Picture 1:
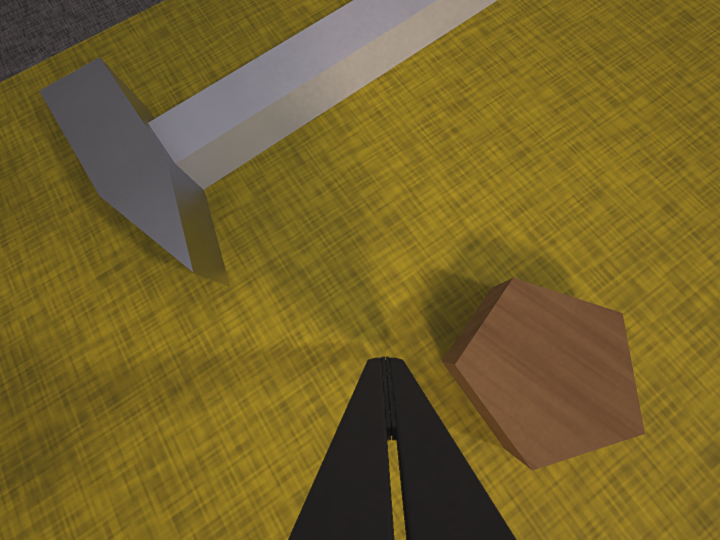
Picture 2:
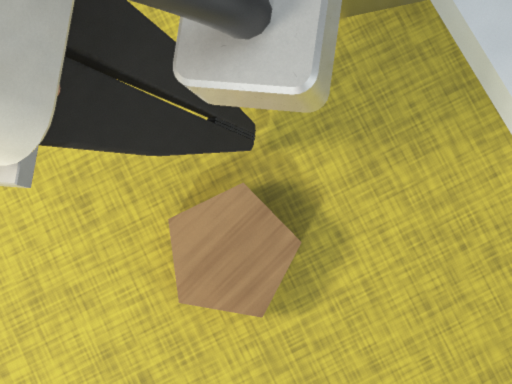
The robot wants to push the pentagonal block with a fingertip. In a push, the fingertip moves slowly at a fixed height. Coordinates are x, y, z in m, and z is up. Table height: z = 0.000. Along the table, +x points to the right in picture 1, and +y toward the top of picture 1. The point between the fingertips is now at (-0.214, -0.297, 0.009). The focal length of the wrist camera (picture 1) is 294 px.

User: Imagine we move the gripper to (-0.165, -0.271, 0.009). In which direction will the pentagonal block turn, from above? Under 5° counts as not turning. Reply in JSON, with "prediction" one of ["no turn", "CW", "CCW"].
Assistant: {"prediction": "CW"}

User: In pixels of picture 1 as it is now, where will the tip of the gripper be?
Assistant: (509, 293)

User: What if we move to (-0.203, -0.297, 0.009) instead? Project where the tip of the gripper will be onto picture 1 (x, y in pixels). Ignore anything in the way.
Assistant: (414, 362)
